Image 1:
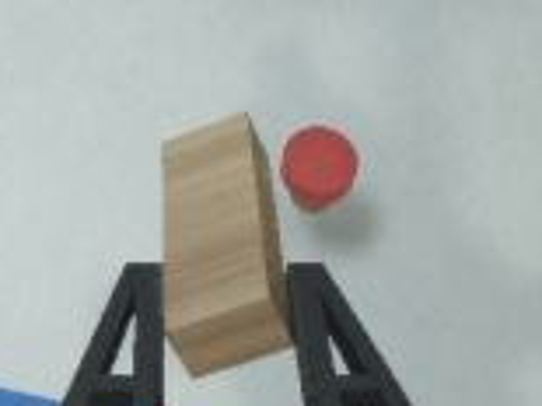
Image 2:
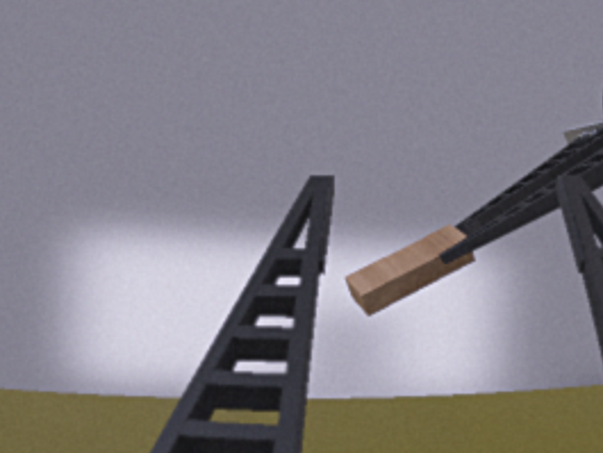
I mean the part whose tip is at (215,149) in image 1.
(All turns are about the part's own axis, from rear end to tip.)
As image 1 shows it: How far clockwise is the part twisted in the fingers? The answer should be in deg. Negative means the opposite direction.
-24.7

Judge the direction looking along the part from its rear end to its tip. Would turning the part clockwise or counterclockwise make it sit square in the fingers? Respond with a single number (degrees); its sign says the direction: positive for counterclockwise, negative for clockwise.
-24.7

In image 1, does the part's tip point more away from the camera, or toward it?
away

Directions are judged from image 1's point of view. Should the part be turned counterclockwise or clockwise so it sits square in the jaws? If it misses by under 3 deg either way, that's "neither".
clockwise

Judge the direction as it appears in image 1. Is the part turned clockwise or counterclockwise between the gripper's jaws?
counterclockwise
